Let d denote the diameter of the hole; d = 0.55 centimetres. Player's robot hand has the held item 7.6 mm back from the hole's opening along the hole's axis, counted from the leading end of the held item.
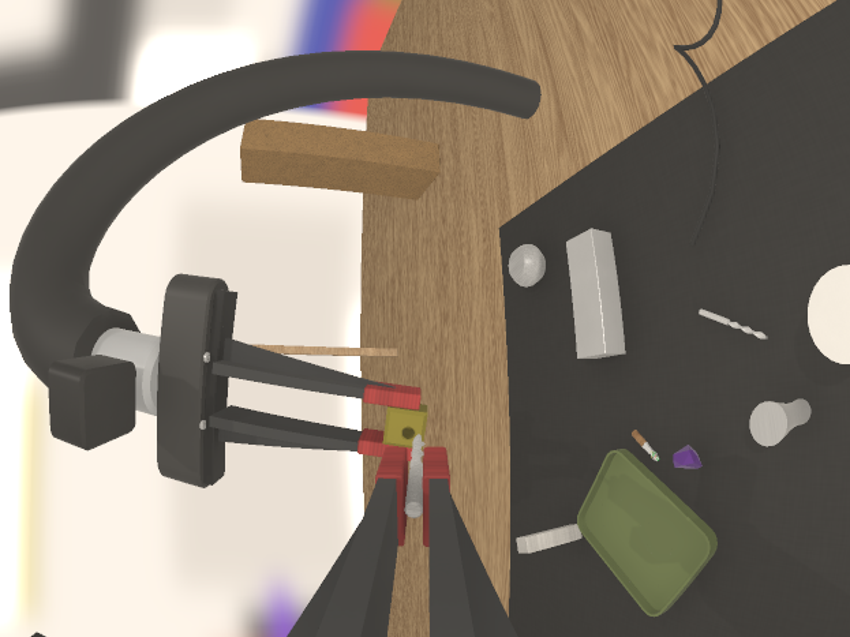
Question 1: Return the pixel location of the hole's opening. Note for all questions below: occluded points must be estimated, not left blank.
(408, 433)
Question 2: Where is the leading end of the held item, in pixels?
(419, 439)
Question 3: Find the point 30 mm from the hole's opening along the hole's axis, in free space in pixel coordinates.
(404, 455)
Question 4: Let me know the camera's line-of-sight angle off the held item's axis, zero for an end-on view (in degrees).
17°
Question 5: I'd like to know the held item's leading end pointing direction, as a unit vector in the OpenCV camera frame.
[0.00, -0.02, 1.00]
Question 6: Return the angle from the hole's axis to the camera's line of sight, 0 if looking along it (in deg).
16°
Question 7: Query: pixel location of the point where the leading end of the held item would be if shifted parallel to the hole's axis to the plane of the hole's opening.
(419, 434)
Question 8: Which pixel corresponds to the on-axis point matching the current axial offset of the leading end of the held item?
(407, 438)
